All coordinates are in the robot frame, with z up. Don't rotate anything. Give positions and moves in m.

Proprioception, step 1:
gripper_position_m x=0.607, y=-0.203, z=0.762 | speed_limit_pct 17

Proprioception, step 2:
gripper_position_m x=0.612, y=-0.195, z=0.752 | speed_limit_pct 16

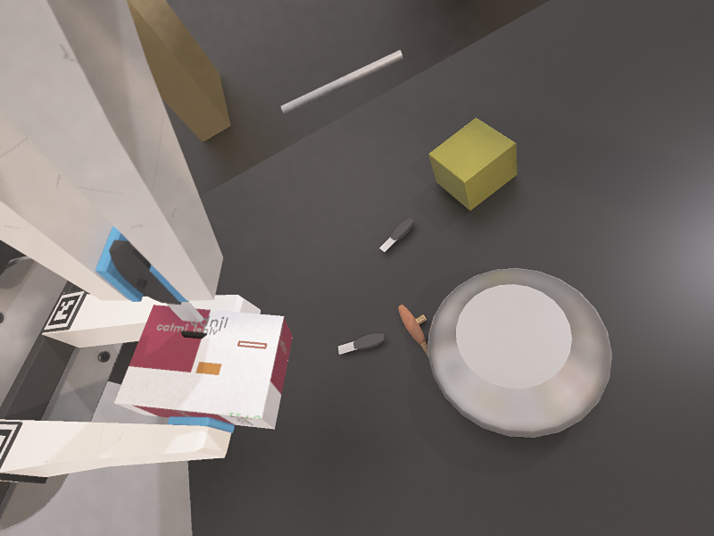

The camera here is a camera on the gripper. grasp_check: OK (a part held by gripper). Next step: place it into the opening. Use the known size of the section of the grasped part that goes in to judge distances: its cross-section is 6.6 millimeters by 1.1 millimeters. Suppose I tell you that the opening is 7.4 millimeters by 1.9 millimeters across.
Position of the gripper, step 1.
x=0.607, y=-0.203, z=0.762
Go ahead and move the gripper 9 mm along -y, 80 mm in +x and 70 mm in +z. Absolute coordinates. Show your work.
Now at x=0.612, y=-0.195, z=0.752
Move by x=0.080, y=-0.009, z=0.070
x: 0.612 + 0.080 = 0.692
y: -0.195 - 0.009 = -0.204
z: 0.752 + 0.070 = 0.822
Answer: x=0.692, y=-0.204, z=0.822
